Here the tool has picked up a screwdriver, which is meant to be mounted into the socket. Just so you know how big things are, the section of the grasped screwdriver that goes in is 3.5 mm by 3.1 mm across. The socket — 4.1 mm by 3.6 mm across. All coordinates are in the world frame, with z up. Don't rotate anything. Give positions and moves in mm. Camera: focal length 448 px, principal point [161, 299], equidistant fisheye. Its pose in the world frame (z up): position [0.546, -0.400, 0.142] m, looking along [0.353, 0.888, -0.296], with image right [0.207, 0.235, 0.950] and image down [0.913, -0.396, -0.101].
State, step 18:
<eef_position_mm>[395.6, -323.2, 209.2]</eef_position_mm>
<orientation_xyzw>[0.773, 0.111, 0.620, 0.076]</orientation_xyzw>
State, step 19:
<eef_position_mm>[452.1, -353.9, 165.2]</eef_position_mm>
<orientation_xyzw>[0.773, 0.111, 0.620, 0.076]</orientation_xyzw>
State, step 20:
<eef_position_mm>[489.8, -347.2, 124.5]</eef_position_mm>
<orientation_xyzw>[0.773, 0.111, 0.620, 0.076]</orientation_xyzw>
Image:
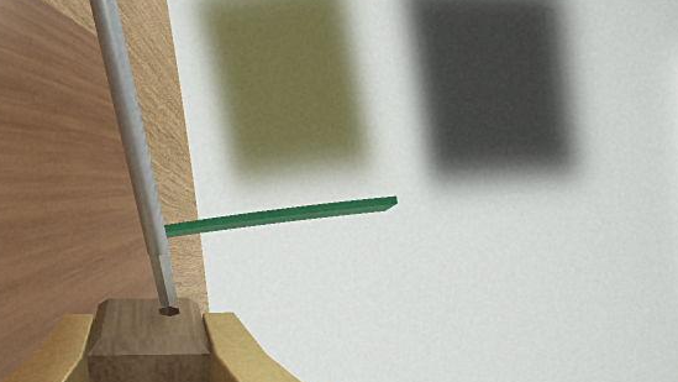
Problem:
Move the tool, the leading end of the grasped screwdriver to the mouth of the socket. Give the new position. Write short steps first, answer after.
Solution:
Now at [489.8, -347.2, 124.5]
Move by [1.7, 0.1, -0.4]
x: 489.8 + 1.7 = 491.5
y: -347.2 + 0.1 = -347.1
z: 124.5 - 0.4 = 124.1
Final answer: [491.5, -347.1, 124.1]
